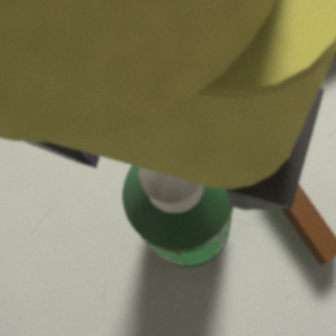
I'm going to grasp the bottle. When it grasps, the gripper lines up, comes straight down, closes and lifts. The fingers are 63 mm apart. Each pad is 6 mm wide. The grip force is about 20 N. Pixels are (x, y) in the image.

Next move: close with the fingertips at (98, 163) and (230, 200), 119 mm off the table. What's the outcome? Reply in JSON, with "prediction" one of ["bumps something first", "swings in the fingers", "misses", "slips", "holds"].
{"prediction": "holds"}
